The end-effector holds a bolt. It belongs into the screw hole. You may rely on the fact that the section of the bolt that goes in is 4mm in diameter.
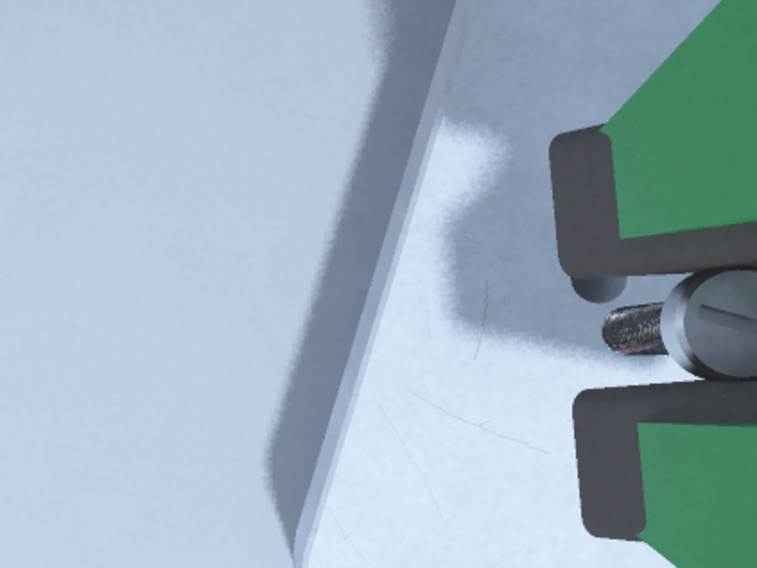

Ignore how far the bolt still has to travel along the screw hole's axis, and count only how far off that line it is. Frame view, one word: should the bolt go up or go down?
up
